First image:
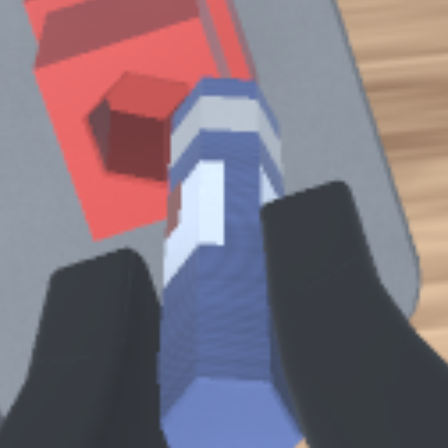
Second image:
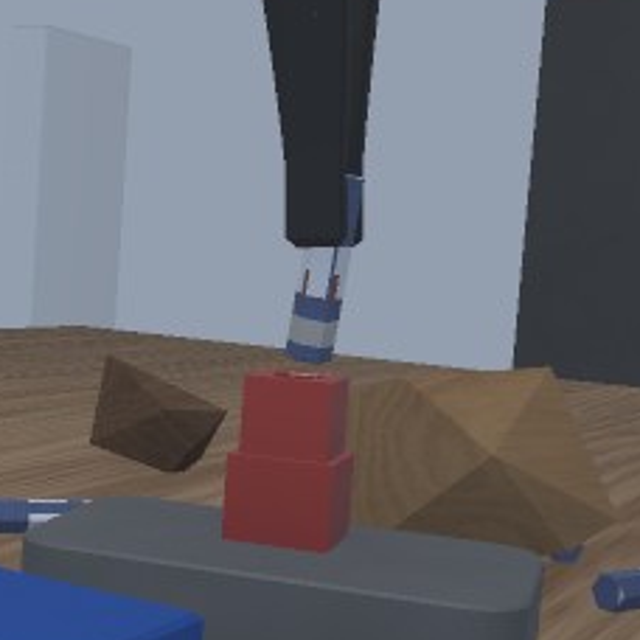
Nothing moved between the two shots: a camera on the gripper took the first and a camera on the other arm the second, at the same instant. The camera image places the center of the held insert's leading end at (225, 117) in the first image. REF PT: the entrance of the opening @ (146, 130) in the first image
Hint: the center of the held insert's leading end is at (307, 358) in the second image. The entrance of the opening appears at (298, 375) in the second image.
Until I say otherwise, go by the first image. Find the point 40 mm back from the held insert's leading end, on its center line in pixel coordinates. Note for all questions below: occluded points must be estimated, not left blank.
(229, 426)

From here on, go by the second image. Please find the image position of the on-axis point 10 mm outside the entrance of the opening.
(301, 329)

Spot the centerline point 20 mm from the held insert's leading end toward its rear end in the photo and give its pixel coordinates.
(323, 270)

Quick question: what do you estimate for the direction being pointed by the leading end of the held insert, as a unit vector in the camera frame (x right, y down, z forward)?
[-0.15, 0.96, 0.22]

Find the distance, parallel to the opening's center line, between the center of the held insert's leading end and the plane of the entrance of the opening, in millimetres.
3.1 mm

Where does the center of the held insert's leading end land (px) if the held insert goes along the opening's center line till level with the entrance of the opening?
(306, 372)

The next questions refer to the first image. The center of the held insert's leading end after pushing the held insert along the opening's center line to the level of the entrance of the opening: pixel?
(223, 105)

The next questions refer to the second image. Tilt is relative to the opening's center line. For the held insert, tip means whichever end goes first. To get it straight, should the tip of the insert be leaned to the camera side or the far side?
Lean it 6° to the camera side.

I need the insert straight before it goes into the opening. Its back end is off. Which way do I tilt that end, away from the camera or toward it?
Away from the camera.

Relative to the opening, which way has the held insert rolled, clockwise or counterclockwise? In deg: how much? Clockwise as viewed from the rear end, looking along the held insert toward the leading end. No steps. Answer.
Counterclockwise, 8°

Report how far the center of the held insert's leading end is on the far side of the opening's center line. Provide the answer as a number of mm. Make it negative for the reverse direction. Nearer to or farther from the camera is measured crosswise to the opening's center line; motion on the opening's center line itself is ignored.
8.0

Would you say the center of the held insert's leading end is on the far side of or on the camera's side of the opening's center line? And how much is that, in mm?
Far side, 8.0 mm

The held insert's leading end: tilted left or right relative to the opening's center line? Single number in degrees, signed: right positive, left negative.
-6

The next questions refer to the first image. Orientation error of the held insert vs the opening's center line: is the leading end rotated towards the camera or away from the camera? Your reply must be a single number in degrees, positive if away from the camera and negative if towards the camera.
-8

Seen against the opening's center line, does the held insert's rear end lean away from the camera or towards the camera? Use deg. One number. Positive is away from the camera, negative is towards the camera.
8
